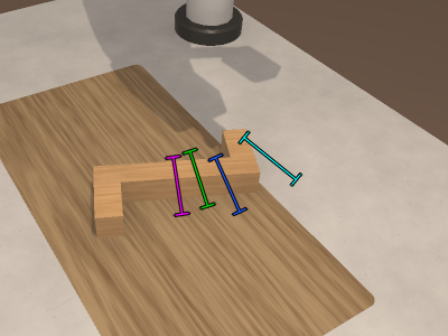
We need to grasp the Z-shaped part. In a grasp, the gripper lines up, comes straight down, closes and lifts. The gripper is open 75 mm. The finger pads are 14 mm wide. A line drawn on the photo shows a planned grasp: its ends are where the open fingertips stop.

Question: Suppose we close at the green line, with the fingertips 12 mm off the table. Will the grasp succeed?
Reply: Yes
